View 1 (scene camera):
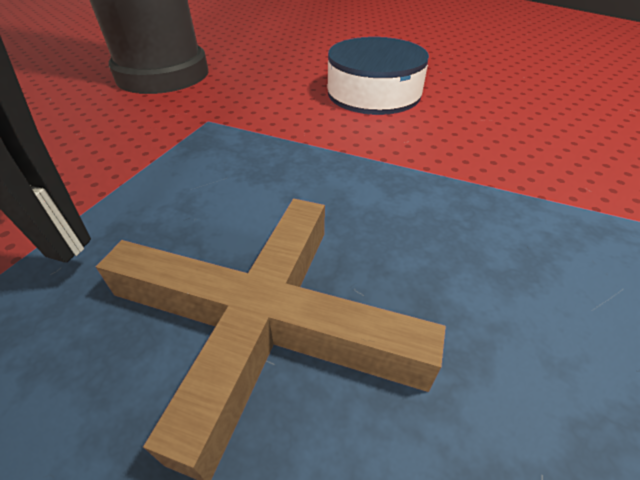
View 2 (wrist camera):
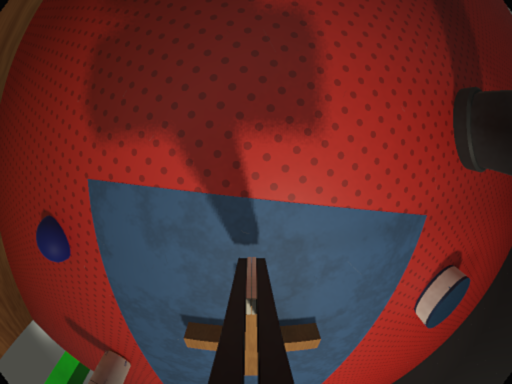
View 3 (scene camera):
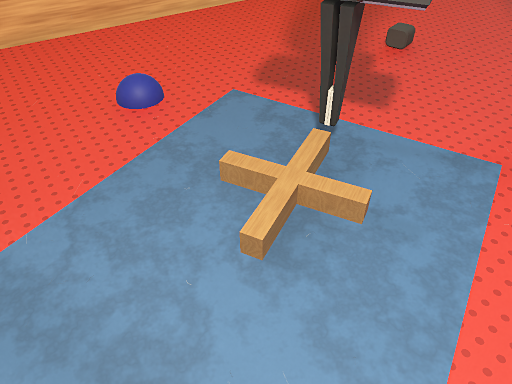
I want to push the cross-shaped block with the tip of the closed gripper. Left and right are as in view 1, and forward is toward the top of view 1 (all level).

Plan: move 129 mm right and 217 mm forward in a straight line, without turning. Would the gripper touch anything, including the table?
Yes.
